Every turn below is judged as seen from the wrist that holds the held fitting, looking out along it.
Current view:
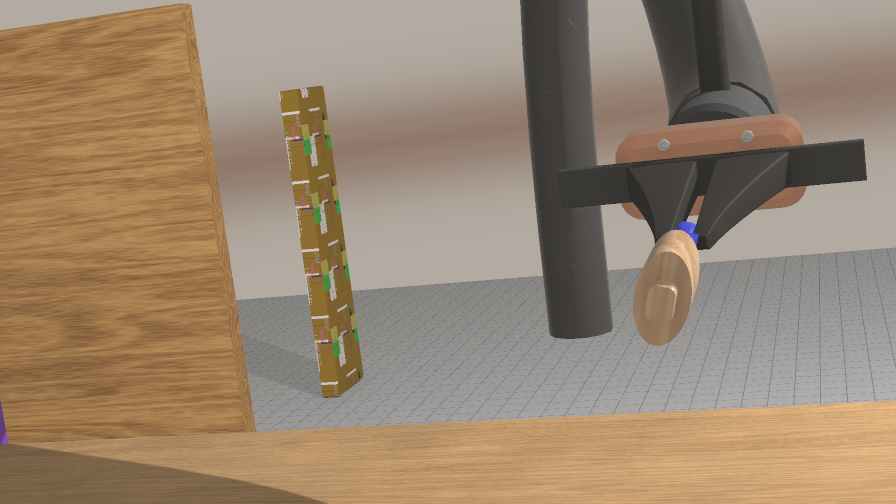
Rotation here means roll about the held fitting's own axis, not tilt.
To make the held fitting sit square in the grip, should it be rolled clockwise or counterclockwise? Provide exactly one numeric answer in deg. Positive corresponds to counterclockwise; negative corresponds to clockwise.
-16

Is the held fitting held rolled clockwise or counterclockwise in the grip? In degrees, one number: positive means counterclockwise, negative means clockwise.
16
